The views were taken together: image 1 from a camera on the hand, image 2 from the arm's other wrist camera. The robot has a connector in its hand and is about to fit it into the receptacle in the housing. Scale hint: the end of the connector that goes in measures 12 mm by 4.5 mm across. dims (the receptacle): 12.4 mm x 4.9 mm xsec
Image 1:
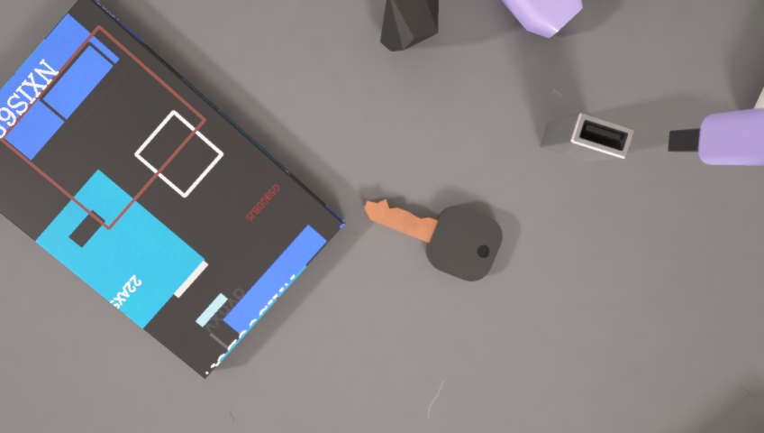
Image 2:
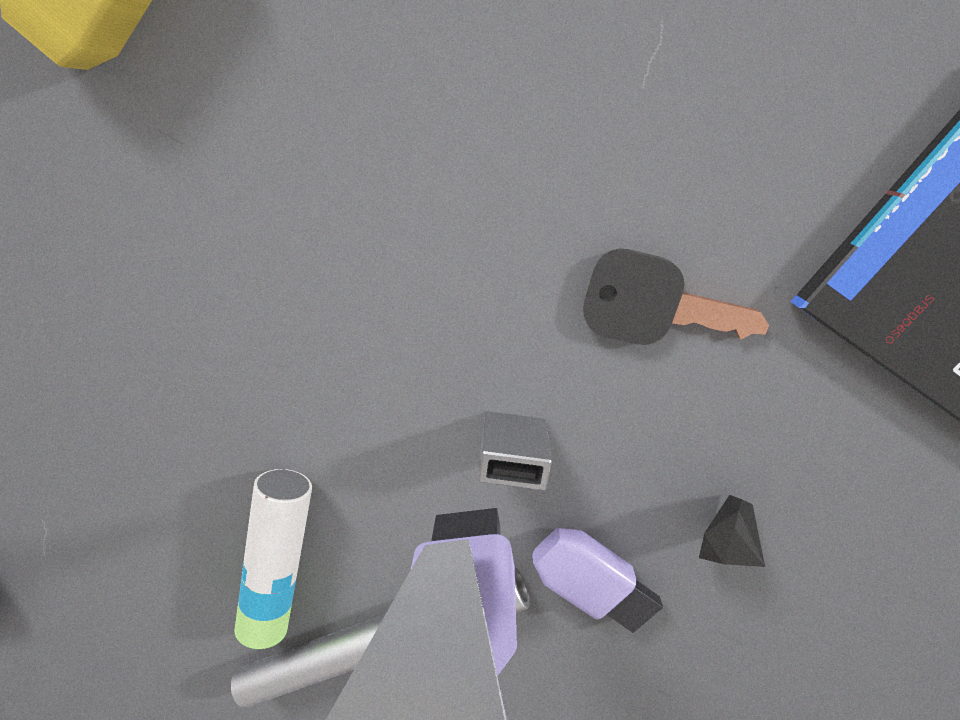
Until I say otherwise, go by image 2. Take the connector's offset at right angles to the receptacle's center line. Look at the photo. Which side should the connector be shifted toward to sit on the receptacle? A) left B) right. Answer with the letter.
B
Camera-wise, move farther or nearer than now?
Farther
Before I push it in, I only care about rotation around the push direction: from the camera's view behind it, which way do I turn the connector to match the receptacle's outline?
Clockwise
